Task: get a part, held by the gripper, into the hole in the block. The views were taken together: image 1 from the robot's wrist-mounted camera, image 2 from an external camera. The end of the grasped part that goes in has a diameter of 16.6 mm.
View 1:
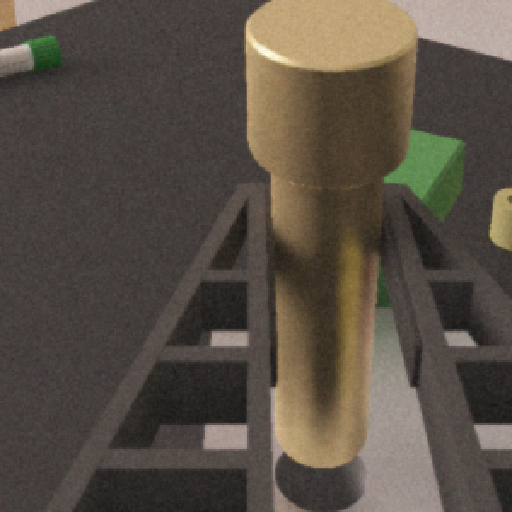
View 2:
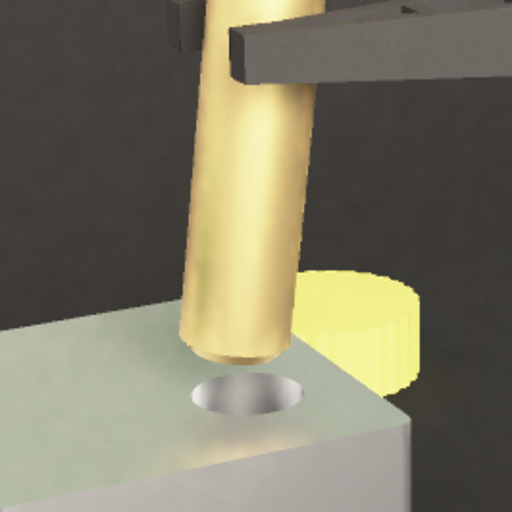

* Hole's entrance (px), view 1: (321, 474)
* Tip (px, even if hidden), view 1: (320, 434)
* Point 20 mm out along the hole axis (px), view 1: (324, 388)
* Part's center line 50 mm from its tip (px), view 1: (326, 218)
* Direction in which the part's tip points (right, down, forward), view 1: [0.02, 0.86, 0.51]
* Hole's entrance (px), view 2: (247, 393)
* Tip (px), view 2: (233, 350)
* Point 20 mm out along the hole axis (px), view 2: (243, 266)
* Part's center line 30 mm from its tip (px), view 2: (251, 153)
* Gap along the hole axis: 7.3 mm
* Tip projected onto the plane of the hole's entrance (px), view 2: (235, 396)
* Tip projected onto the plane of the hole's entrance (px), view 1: (319, 464)
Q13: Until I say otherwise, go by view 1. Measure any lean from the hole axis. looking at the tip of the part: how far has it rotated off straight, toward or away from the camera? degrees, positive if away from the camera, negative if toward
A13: +7°
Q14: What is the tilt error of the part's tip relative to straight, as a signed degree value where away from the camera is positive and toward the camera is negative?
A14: +7°
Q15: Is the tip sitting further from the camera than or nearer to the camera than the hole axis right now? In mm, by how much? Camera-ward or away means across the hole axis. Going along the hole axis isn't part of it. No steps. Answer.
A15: Further, 2.1 mm
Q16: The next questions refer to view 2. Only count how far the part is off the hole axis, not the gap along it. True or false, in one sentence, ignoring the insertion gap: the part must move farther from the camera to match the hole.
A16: True, it must move farther from the camera.
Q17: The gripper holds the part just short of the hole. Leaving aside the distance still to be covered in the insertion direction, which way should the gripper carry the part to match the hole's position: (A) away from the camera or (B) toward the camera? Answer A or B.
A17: A
